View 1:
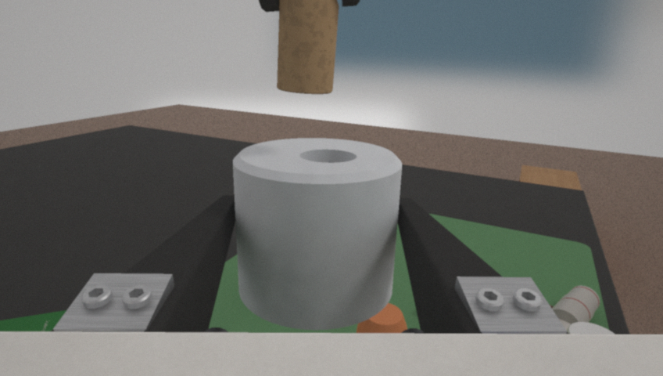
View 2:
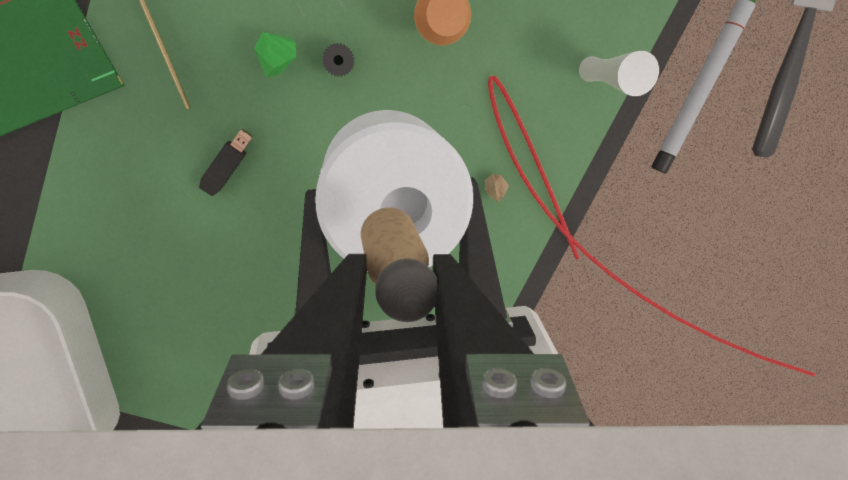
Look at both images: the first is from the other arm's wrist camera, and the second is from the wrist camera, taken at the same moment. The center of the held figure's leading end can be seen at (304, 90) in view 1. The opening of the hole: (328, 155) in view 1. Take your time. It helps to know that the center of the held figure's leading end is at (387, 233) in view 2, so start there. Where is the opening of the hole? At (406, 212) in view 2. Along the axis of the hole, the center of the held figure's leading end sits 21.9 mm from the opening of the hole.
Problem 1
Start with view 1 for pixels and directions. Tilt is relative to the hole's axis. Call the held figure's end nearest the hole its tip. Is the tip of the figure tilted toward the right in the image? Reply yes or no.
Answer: no
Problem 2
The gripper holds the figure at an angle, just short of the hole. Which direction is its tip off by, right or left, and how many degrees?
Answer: Left, 3 degrees
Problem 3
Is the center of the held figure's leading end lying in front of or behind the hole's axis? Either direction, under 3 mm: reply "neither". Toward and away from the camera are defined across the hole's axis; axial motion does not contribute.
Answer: neither
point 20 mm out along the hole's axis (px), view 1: (329, 96)
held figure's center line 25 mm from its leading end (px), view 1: (309, 8)
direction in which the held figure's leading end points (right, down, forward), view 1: [-0.07, 0.94, 0.33]
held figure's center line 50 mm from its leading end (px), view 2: (410, 298)
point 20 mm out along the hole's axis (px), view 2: (411, 228)
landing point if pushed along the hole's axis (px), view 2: (384, 215)
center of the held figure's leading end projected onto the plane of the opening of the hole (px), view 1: (304, 155)
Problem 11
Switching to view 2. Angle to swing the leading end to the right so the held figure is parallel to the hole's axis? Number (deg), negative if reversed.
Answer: 2
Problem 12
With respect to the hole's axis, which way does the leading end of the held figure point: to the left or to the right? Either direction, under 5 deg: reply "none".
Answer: none
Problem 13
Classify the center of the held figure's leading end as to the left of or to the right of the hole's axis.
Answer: left
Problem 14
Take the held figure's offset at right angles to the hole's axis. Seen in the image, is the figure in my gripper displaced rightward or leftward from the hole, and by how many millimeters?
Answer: Leftward, 8.2 mm
